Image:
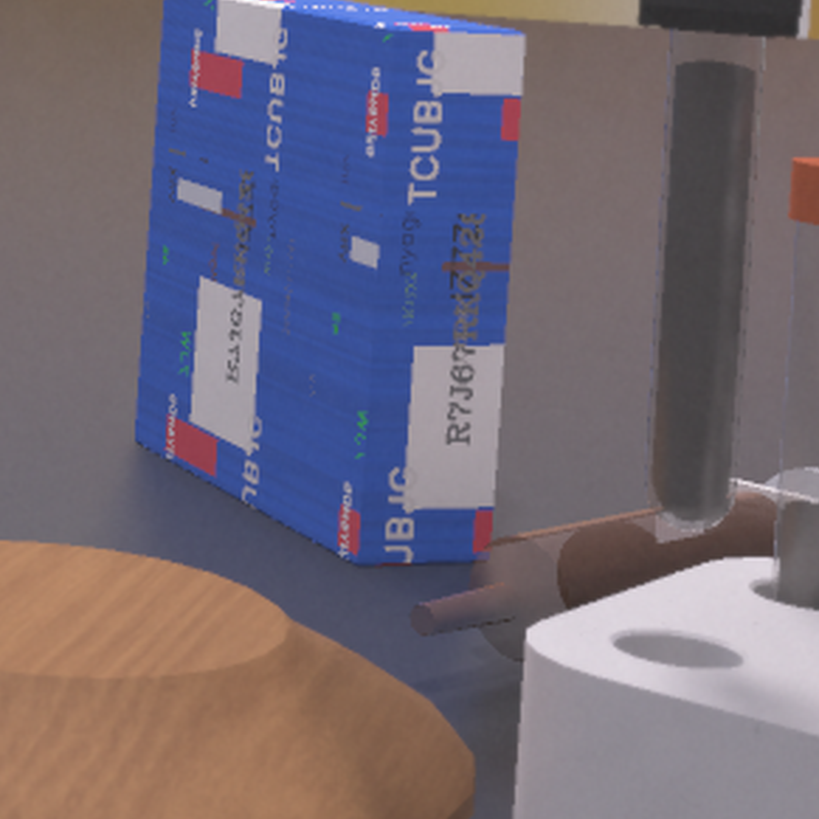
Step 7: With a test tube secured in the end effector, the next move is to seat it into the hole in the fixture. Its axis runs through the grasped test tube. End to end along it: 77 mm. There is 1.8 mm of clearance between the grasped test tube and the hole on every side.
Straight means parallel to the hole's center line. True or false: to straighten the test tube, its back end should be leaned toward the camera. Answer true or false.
false
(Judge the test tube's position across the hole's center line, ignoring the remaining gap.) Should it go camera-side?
No.
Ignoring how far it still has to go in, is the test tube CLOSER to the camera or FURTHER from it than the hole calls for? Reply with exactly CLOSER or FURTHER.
CLOSER
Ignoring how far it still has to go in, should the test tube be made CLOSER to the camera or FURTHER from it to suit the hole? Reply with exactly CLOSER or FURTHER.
FURTHER
